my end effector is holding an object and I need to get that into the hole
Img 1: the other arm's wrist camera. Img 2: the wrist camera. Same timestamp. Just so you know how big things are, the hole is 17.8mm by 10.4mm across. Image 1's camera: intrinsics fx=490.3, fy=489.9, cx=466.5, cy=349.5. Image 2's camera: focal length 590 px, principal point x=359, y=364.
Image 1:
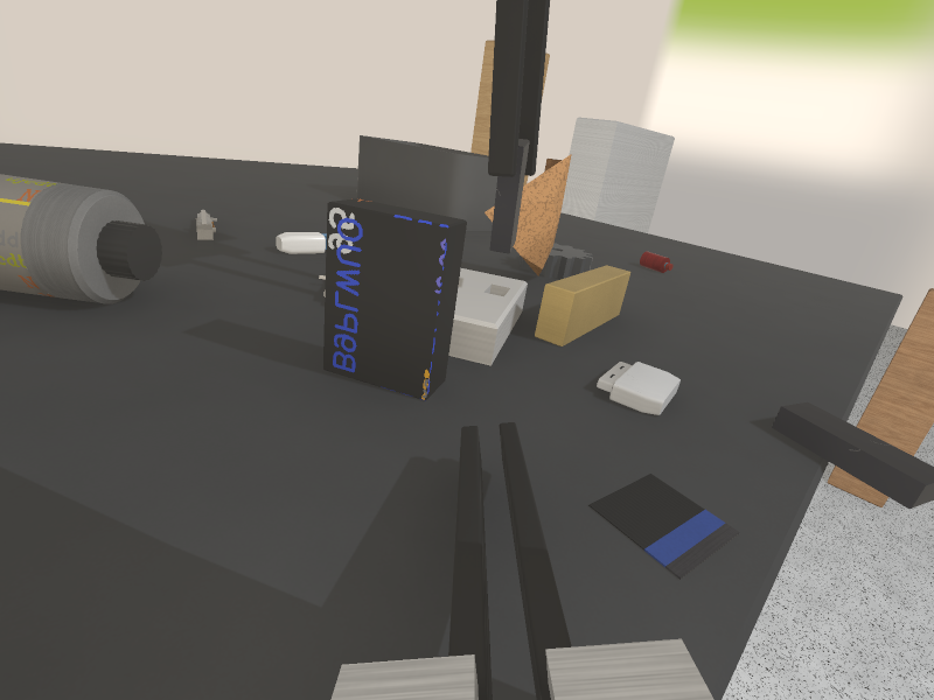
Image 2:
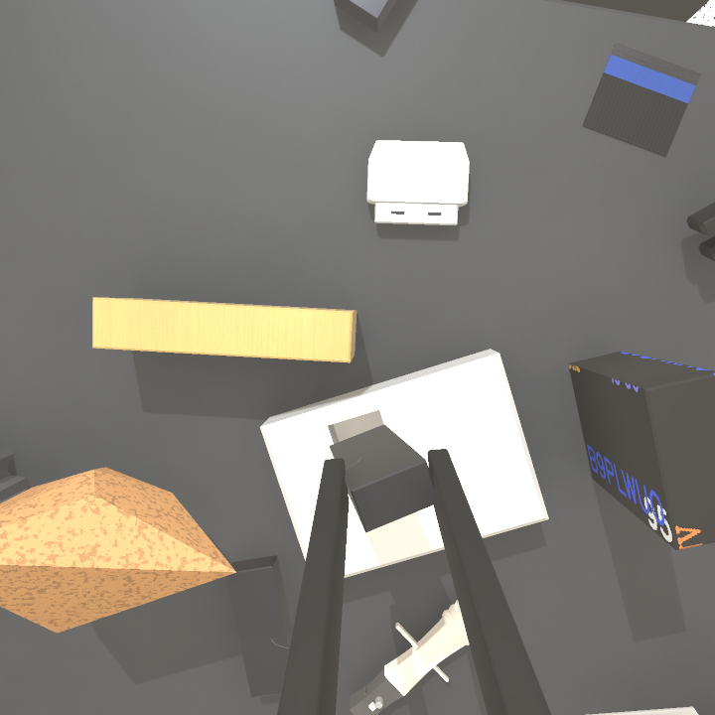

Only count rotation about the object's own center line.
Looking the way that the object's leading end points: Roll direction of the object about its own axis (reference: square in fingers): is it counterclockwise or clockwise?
Counterclockwise
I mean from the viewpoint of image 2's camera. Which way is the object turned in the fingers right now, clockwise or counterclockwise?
Counterclockwise
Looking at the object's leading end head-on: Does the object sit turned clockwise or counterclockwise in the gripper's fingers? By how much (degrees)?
15 deg clockwise
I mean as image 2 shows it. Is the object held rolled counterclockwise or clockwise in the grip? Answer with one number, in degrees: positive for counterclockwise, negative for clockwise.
15
